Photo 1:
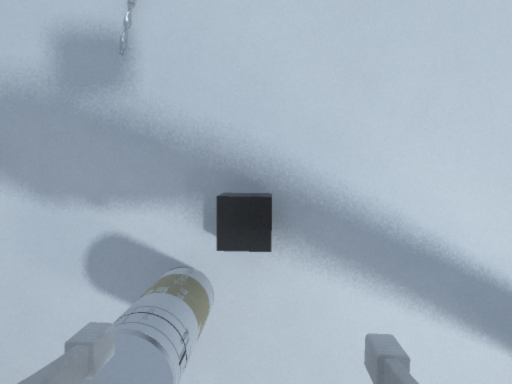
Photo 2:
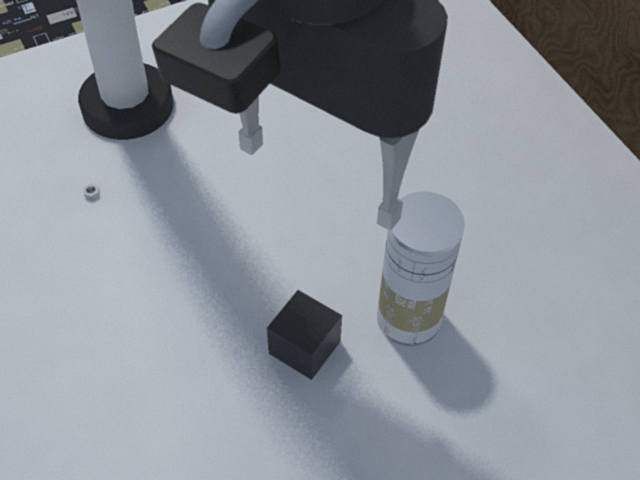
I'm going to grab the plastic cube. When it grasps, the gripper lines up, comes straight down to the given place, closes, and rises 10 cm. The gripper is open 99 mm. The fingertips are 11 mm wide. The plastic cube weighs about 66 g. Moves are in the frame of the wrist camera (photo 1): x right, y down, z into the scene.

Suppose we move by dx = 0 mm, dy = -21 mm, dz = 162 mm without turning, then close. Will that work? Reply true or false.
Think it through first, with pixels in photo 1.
Open fingertips: (188, 237) and (306, 241)
Their height above the table: 13 mm
Way in: clear.
The fingers overlap it by 29 mm from their tips.
Width at the pads: 41 mm
Once gripped, the pads press on it head-on.
Weight: about 66 g
Center of mass: (245, 220), 19 mm horizontally from the middle of where it's gripped
The pads can hold that.
Answer: true

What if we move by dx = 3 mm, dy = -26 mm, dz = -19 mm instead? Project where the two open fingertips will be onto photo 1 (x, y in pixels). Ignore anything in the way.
(103, 285) and (390, 296)
